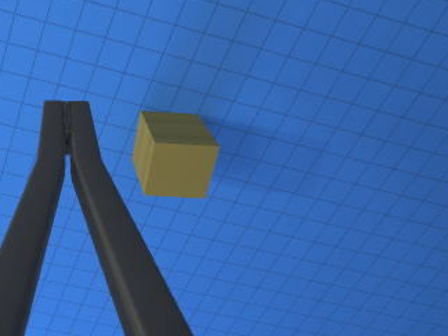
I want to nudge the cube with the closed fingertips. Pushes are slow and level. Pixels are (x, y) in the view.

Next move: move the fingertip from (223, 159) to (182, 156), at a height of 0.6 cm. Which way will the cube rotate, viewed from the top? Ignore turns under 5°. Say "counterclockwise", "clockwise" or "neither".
clockwise
